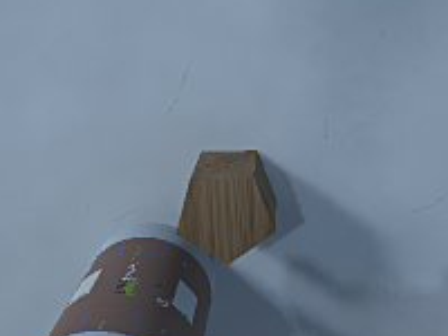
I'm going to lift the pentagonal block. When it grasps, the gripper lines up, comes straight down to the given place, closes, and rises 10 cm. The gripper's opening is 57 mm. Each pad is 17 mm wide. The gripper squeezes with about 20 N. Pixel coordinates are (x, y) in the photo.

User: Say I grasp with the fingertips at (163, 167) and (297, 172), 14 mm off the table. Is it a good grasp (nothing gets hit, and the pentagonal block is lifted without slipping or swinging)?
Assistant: Yes.
